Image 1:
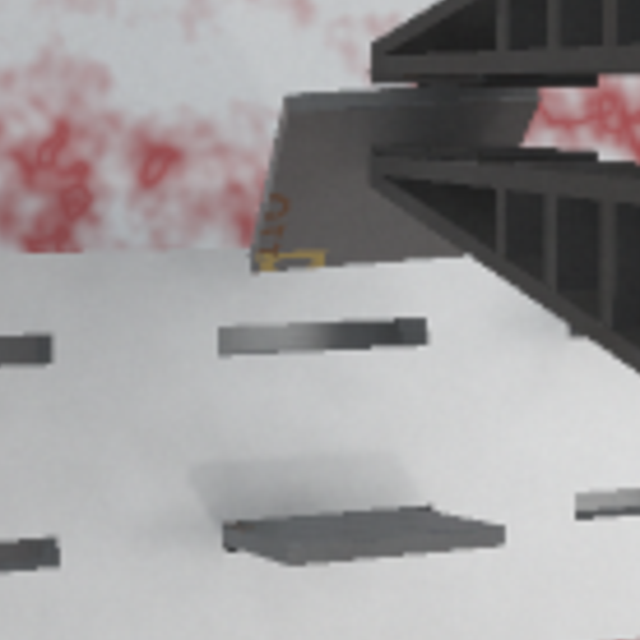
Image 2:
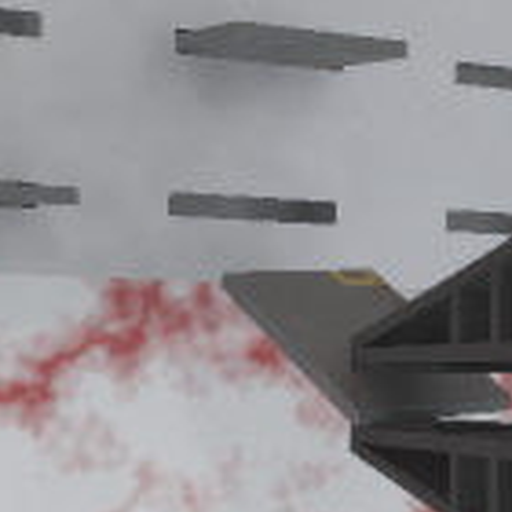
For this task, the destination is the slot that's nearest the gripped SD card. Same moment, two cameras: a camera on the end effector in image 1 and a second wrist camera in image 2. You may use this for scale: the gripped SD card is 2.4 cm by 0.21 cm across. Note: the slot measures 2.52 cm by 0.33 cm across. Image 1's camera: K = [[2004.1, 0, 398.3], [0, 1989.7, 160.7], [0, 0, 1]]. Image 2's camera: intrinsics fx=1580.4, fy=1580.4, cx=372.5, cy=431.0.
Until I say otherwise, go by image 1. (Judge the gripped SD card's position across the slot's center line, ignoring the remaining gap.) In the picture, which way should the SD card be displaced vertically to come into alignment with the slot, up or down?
Down

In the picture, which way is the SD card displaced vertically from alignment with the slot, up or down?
Up

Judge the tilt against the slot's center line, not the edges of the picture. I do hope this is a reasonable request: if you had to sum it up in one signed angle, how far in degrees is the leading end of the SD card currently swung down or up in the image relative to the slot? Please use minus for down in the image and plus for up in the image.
-26°

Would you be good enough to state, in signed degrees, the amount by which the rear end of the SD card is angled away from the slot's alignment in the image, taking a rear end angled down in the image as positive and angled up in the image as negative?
-26°

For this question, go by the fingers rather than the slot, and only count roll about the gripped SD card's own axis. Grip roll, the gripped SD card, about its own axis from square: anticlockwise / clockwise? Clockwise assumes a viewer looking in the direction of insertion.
anticlockwise

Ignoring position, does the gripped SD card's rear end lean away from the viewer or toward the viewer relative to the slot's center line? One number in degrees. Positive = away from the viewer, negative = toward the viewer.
-12

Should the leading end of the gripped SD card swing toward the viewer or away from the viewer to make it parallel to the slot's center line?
toward

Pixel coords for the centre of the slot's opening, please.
(324, 336)

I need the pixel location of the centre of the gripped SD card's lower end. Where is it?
(362, 256)

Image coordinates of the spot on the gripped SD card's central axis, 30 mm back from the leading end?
(411, 106)

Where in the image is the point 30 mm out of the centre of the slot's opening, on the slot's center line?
(436, 338)

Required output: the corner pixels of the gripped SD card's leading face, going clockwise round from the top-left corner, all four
(248, 256), (470, 239), (473, 256), (251, 274)

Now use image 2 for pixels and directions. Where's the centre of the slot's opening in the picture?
(254, 208)

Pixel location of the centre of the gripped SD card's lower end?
(297, 276)

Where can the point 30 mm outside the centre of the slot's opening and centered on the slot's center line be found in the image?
(355, 212)

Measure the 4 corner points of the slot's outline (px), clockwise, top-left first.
(169, 191), (337, 202), (335, 225), (168, 215)

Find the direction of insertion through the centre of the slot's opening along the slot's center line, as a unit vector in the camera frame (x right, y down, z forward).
[-0.47, -0.14, 0.87]

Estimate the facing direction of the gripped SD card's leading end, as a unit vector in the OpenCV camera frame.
[-0.55, -0.56, 0.62]

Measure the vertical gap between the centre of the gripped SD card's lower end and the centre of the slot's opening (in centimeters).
1.3 cm

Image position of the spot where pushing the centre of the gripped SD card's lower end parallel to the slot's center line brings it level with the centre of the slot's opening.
(256, 271)

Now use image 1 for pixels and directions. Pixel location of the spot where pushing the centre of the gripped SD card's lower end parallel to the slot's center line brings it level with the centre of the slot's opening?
(317, 260)
